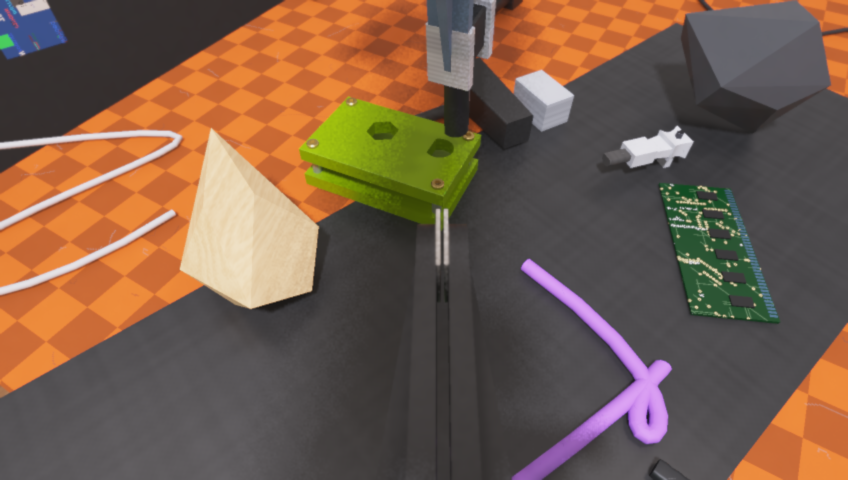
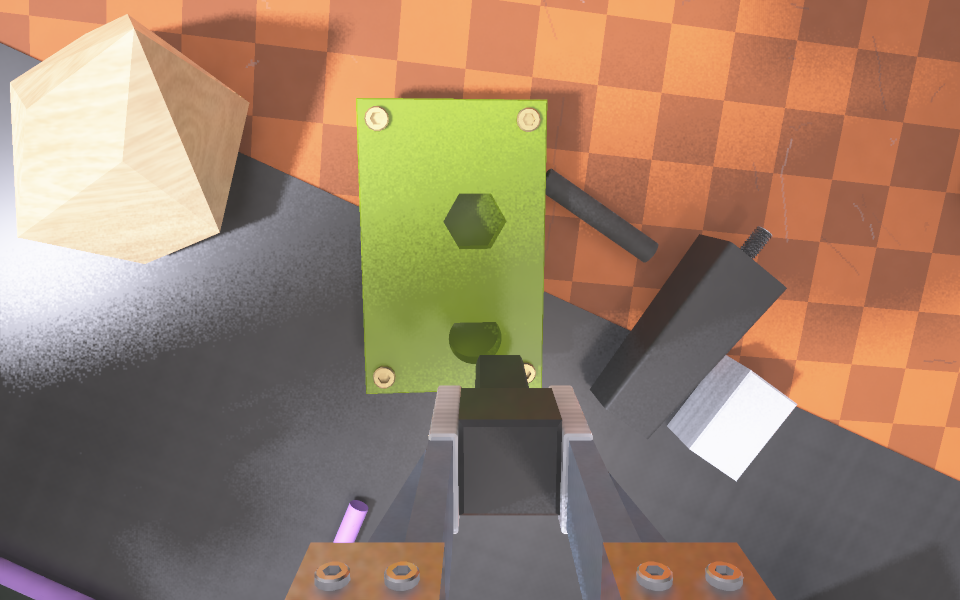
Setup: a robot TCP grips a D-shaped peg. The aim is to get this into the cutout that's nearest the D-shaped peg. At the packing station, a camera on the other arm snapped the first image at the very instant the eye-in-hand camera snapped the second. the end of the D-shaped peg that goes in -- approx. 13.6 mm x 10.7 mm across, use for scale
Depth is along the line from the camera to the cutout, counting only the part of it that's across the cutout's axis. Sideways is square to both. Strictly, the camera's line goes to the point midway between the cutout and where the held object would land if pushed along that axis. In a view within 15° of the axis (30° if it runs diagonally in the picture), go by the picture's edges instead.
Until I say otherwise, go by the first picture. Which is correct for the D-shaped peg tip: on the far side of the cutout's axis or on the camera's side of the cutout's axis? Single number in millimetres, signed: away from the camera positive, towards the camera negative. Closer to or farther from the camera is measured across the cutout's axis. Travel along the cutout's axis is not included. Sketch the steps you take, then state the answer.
The first picture: leading end at (455, 129), cutout at (439, 147)
The second picture: leading end at (499, 368), cutout at (475, 338)
Let g be the gap along the axis, d the offset away from the first picture's camera, and s the offset to the right in the first picture
s ≈ 7.8 mm
In the first picture it looks 9.9 mm out along the axis: 0.77 g + 0.64 d - 0.01 s = 9.9
In the second picture it looks 3.7 mm across the axis (right is positive): 1.0 d + 0.04 s = 3.7
Solving: g = 10.1 mm, d = 3.4 mm
Answer: 3.4

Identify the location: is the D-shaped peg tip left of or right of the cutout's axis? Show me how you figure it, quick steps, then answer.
Leading end at (455, 129), cutout at (439, 147)
Gap along the axis ≈ 10.2 mm
Pushed straight in, it lands at (454, 144)
Its miss has a component of 14.7 px right
Scale that way ≈ 1.88 px/mm
Offset = 14.7 / 1.88 = 7.8 mm
Answer: right

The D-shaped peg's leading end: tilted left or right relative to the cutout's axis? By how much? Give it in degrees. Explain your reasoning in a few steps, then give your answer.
Leading end at (455, 129)
20 mm back along its center line: (455, 98)
If it were straight, that would be at (457, 96)
The difference has a component of 1.6 px left
At about 2.04 px/mm, that's 1.6 / 2.04 = 0.8 mm
Its back end leans asin(0.8 / 20) = 2° that way, so its leading end points right
Answer: right, 2 deg

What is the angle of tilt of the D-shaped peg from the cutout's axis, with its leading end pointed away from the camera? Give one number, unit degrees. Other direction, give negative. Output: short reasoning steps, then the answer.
If it were straight, the D-shaped peg would be seen about 52° from end-on
It's seen about 47° from end-on
Its back end leans 52 - 47 = 5° towards the camera, so its leading end points away from the camera
Answer: 5
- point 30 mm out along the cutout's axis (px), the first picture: (441, 99)
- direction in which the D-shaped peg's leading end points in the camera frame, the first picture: [0.04, 0.58, 0.82]
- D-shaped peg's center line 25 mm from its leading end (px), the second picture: (502, 397)
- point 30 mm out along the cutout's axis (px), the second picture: (486, 368)
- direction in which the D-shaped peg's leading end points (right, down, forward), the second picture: [0.00, -0.19, 0.98]
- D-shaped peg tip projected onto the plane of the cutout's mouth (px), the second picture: (495, 357)

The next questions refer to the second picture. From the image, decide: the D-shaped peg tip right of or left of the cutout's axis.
right
